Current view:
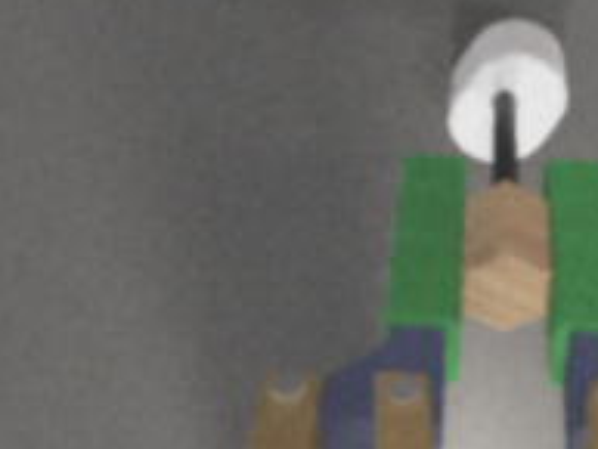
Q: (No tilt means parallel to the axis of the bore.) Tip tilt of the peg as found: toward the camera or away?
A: As found, the tip is tilted 4.4° away from the camera.

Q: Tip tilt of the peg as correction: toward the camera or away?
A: As correction, the tip should be tilted 4.4° toward the camera.

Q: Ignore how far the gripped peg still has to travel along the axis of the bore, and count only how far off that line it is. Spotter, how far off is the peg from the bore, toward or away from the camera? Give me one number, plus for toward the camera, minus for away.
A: +1.7 mm

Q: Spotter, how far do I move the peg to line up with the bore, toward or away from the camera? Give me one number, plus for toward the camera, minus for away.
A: -1.7 mm
